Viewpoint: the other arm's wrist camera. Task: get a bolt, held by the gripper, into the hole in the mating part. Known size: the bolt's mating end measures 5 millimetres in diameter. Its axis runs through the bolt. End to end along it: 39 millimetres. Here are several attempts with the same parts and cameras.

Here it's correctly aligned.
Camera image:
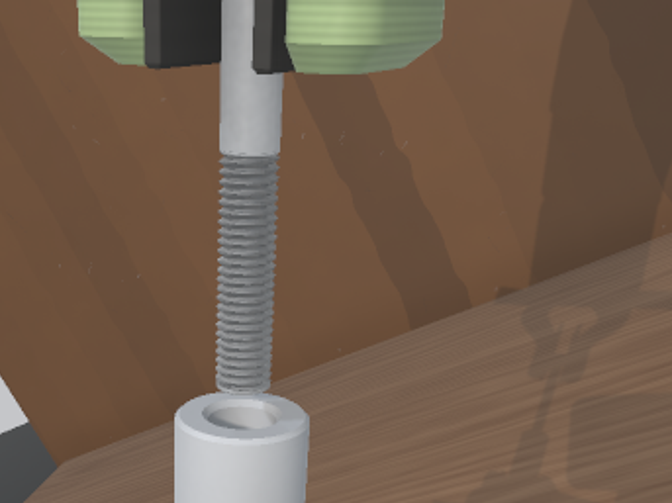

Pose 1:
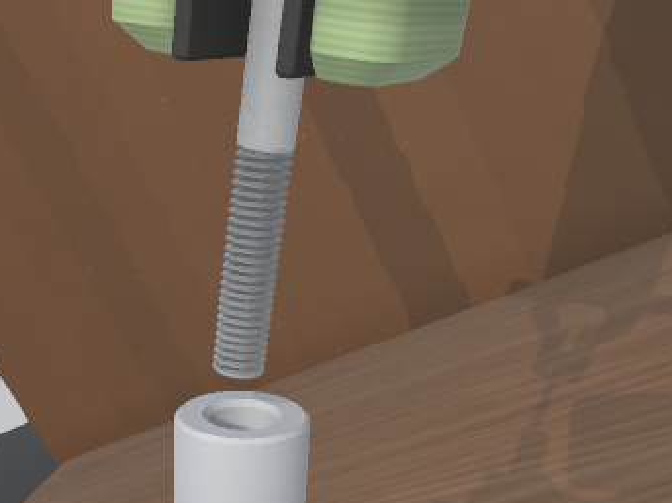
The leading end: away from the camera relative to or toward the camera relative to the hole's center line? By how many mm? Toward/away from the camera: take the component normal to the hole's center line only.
Away, 4.2 mm
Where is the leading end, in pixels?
[238, 368]
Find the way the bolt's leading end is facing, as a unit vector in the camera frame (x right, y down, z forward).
[-0.10, 0.88, 0.47]

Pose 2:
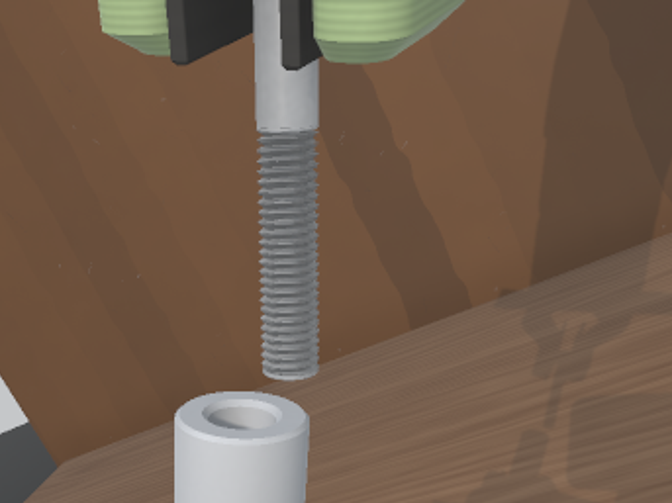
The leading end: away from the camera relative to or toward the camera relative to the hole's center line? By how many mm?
Toward, 1.3 mm
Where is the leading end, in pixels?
[290, 372]
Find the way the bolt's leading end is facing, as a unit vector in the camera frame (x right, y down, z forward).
[0.05, 0.92, 0.40]
